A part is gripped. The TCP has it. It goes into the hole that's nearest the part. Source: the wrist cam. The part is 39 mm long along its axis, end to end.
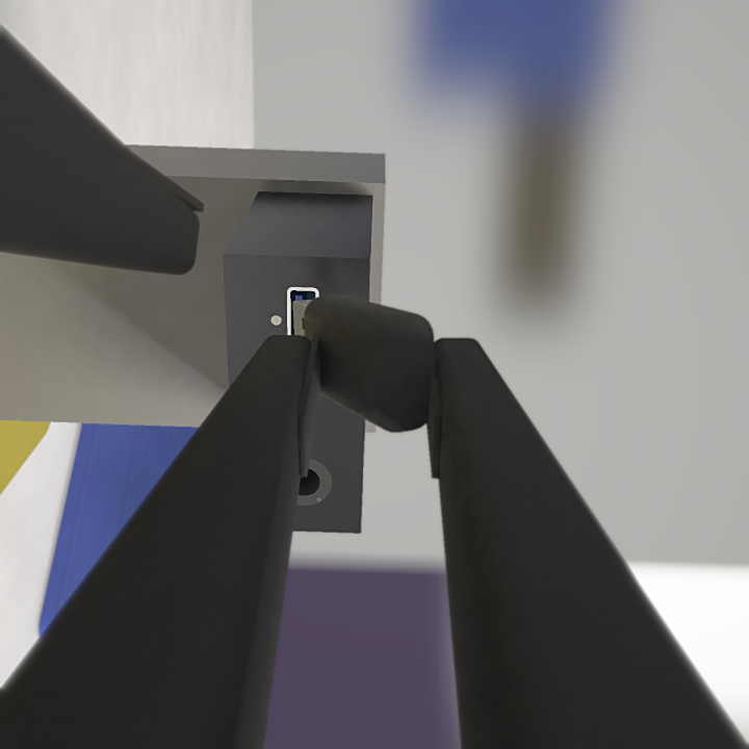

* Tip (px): [306, 334]
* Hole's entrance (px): [303, 320]
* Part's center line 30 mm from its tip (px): [375, 362]
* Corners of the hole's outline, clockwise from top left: [290, 290], [315, 291], [315, 349], [291, 349]
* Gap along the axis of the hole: 17.3 mm
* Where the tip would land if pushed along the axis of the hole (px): [313, 299]
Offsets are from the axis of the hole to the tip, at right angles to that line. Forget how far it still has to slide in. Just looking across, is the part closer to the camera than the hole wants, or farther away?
closer
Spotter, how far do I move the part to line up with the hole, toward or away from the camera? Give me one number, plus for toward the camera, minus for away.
-4.8 mm
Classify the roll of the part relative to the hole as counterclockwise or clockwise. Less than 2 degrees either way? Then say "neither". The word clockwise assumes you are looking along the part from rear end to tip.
neither
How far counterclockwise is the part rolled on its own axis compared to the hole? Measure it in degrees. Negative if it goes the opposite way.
1
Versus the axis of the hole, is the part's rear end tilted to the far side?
No
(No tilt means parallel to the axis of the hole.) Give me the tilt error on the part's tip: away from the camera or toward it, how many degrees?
Away from the camera, 20°
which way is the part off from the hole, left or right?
right
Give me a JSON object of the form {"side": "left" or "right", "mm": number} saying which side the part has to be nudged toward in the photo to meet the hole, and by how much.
{"side": "left", "mm": 1.1}
